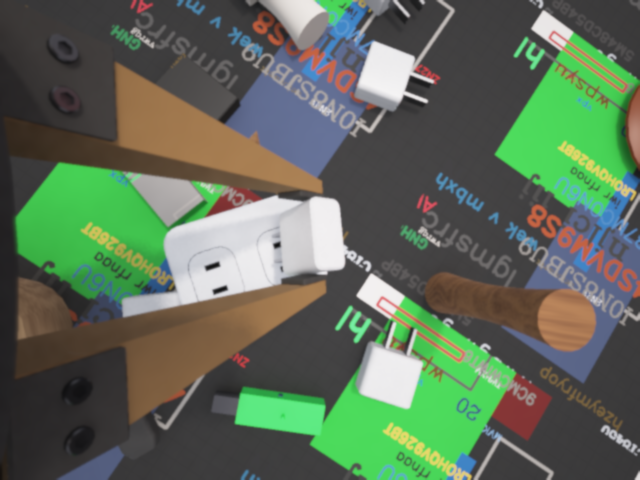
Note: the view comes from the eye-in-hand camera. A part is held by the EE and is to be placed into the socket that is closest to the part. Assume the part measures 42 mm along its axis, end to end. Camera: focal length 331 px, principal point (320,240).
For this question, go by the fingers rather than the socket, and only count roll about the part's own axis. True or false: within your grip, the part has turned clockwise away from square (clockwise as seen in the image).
True
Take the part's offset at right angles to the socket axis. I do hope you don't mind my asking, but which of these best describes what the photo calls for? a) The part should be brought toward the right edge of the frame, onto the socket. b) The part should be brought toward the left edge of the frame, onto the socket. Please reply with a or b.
a
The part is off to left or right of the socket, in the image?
Left
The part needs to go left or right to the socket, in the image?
Right
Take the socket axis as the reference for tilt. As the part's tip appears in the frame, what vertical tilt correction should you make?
Tip tilted up
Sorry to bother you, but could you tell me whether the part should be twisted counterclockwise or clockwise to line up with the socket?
Counterclockwise
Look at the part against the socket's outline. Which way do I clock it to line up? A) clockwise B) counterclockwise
B
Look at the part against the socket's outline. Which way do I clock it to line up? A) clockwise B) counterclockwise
B
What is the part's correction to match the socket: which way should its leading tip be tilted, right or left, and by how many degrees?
Right, 32 degrees
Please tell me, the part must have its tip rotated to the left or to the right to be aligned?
To the right.
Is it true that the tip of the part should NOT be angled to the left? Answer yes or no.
yes
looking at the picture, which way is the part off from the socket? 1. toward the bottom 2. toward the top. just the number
2
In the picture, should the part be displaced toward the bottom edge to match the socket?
Yes
